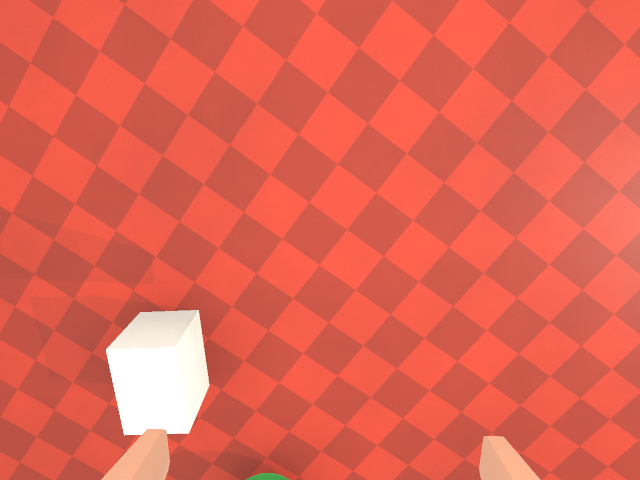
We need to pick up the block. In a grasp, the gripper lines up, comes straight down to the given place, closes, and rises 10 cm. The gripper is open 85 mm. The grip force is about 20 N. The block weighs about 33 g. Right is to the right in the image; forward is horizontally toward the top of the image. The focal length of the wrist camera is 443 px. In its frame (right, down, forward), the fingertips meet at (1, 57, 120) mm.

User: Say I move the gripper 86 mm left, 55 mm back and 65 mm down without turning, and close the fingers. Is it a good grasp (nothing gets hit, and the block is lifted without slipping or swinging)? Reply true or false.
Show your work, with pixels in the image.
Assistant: Open fingertips: (41, 437) and (229, 441)
Their height above the table: 21 mm
Way in: clear.
Between the pads: nothing. They close 5 mm to the side of it.
Answer: false
